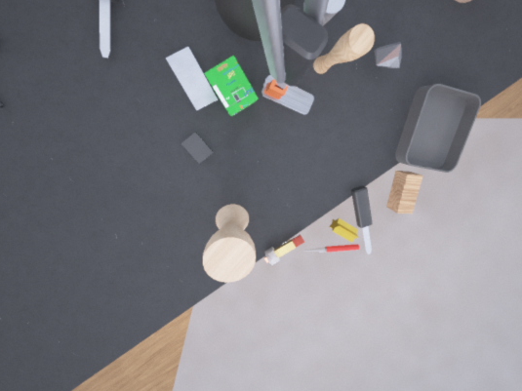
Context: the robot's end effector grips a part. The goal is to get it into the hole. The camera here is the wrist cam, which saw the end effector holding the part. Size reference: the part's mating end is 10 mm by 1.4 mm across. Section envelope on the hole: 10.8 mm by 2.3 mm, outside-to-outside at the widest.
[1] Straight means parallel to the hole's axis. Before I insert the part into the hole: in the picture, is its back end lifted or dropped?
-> Lifted
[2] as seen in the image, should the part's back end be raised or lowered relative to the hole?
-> it should be lowered.
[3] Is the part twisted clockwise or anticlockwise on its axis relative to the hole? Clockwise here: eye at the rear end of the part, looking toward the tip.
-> clockwise
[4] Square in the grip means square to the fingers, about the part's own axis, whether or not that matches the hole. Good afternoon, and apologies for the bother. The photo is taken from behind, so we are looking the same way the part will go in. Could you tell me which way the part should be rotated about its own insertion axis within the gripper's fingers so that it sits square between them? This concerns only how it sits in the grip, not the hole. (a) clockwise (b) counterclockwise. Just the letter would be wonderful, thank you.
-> a
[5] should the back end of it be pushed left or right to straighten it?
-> right
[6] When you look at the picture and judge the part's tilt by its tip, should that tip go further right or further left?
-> The tip should go further left.
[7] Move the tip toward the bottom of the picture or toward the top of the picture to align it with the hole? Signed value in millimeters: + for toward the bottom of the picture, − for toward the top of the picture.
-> -3
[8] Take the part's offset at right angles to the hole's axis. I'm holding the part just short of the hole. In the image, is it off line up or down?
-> down
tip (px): (280, 86)
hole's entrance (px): (279, 87)
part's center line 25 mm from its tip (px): (282, 81)
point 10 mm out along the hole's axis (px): (280, 85)
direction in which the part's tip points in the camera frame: [-0.03, -0.20, 0.98]
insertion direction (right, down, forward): [-0.15, -0.24, 0.96]
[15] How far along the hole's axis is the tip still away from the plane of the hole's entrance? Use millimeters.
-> Can't tell exactly from nearly end-on: about 8 to 35 mm. A look from the side would help.
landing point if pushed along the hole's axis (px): (275, 89)
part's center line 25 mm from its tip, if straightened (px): (285, 82)
